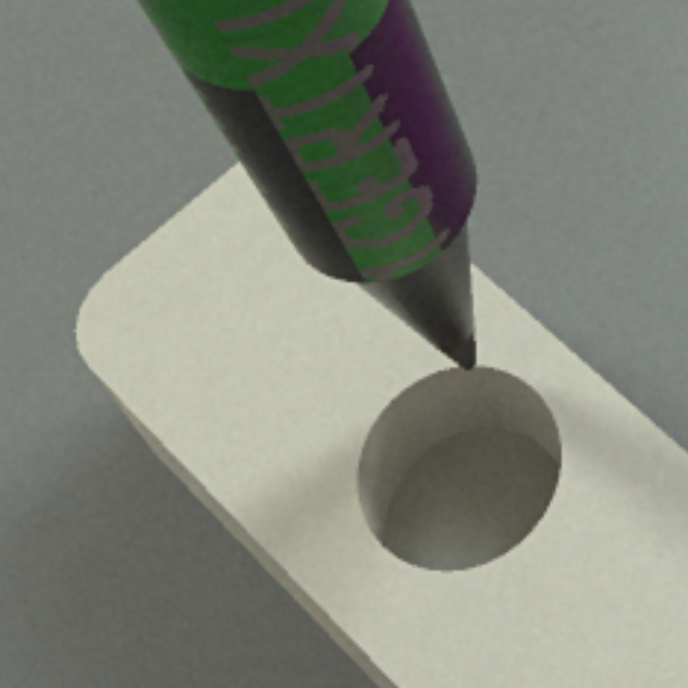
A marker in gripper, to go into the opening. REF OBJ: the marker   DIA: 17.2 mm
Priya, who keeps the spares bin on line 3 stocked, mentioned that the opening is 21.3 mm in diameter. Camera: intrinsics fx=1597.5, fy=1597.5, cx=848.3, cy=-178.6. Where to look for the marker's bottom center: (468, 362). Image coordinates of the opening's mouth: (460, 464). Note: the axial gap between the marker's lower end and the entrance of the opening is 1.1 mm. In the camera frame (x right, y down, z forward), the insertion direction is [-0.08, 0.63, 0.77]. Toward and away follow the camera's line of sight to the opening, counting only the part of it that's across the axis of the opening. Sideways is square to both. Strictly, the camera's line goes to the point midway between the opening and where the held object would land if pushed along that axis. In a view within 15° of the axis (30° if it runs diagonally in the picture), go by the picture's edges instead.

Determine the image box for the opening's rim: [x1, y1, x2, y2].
[357, 365, 560, 571]
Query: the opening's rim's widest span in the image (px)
217 px
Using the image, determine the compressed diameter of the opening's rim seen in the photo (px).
191 px
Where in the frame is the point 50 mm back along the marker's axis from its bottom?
(354, 139)
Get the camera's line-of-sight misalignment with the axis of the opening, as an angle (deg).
19.2°
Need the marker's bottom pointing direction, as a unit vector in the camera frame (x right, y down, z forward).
[0.01, 0.64, 0.77]
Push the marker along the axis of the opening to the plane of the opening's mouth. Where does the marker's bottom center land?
(469, 366)
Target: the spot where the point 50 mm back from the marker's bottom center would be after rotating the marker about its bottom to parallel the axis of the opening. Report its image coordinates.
(408, 144)
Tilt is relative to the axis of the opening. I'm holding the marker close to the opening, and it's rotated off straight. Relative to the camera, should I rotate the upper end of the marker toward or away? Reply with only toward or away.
toward
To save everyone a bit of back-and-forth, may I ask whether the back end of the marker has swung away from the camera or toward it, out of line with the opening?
Away
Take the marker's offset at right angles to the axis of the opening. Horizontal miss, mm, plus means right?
3.8 mm
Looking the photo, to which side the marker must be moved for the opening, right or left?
Left
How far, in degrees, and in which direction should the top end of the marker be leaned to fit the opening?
4.7° to the right
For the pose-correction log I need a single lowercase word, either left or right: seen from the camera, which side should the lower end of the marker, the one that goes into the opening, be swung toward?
left
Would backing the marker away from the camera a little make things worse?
Yes
